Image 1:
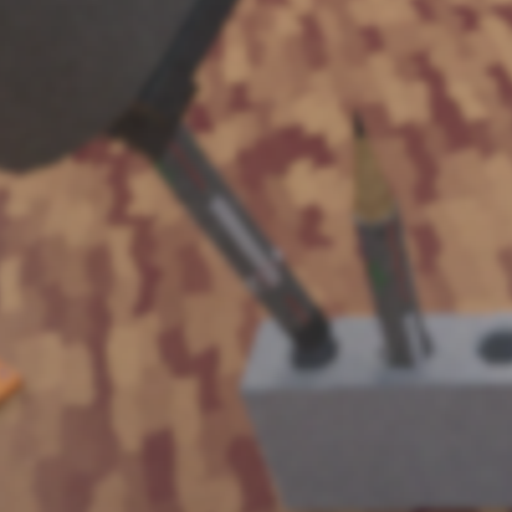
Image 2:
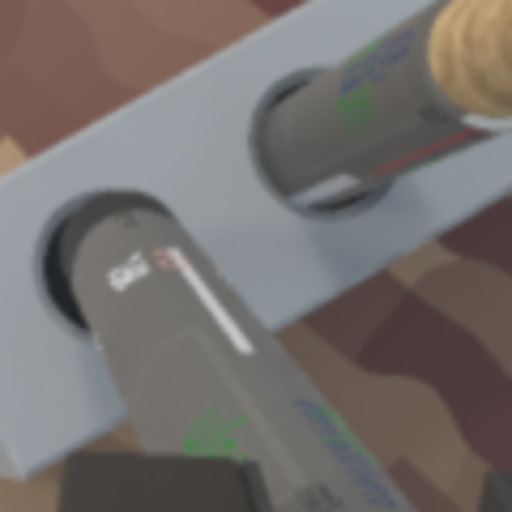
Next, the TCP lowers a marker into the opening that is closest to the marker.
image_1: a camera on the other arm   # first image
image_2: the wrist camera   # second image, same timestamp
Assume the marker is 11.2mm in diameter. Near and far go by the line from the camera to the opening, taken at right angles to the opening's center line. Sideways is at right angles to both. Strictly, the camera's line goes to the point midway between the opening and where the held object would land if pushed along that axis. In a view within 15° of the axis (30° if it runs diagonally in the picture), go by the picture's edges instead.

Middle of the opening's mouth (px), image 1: (313, 351)
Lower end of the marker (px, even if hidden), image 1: (314, 335)
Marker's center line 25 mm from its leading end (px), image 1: (268, 277)
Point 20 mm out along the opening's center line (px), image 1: (295, 289)
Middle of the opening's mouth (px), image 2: (111, 267)
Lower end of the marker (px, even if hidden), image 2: (120, 247)
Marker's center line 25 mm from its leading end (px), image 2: (161, 313)
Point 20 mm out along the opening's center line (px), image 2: (154, 246)
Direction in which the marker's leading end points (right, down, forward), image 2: [0.00, -0.15, 0.99]
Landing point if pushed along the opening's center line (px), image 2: (113, 251)
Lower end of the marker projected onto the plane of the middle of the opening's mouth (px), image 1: (318, 347)
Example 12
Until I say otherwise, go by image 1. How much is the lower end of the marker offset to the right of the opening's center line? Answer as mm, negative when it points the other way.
1.3
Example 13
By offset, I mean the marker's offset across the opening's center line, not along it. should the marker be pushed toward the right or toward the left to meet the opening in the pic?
toward the left
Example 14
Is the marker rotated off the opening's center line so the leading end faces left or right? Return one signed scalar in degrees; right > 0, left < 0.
16
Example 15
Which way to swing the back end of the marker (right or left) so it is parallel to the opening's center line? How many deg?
16° right
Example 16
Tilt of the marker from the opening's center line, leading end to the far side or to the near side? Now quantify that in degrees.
9° to the far side
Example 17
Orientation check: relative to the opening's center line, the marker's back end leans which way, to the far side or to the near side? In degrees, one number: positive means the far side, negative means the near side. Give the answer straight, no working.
-9
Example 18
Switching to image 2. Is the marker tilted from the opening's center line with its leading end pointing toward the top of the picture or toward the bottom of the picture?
Up
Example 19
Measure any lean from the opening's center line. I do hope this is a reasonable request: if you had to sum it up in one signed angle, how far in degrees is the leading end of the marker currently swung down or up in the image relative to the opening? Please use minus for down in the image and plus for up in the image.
+18°
